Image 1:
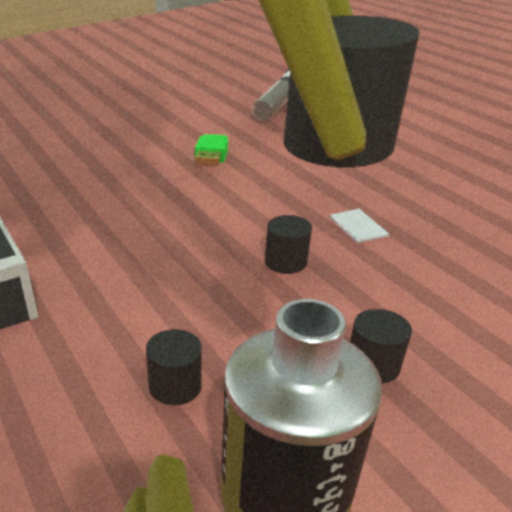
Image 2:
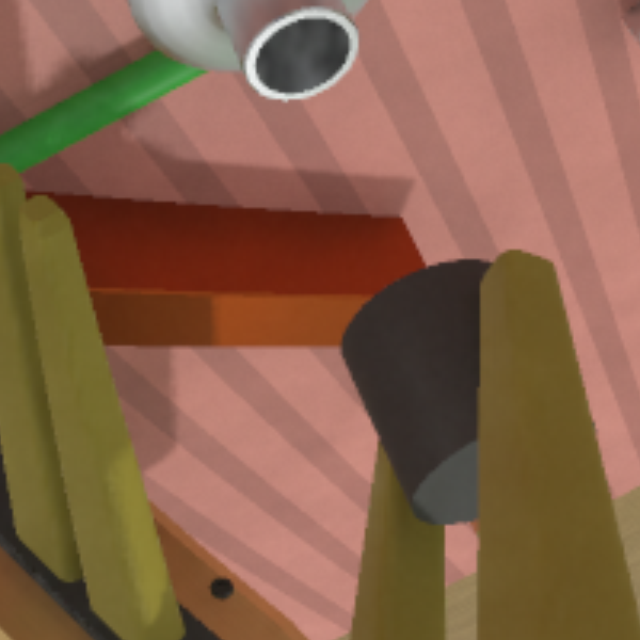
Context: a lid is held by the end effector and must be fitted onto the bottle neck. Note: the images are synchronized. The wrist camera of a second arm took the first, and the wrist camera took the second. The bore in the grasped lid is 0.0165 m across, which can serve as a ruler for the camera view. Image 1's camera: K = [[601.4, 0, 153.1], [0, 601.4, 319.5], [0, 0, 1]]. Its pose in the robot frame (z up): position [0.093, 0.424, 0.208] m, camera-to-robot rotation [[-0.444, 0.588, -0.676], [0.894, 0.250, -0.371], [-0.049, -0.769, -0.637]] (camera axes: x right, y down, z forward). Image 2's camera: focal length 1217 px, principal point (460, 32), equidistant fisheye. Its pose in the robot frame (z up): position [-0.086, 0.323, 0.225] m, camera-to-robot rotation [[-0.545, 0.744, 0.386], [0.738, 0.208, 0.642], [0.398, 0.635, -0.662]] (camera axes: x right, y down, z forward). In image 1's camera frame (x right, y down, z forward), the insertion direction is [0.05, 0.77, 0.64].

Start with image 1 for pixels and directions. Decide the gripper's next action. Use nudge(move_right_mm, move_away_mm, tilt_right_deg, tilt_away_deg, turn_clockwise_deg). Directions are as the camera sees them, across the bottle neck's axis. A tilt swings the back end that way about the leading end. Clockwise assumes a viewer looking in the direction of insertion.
nudge(0.0, 0.5, 0, 0, 0)
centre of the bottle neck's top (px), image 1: (311, 318)
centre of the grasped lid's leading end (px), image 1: (337, 144)
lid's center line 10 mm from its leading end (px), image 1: (346, 88)
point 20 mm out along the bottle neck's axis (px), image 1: (322, 243)
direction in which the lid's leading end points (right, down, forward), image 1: [0.05, 0.77, 0.64]
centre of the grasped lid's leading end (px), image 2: (427, 319)
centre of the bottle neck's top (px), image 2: (303, 56)
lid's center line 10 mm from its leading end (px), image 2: (466, 395)
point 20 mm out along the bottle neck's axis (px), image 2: (357, 170)
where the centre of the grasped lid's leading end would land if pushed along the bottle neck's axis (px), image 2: (301, 59)
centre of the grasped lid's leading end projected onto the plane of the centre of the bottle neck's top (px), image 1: (310, 320)
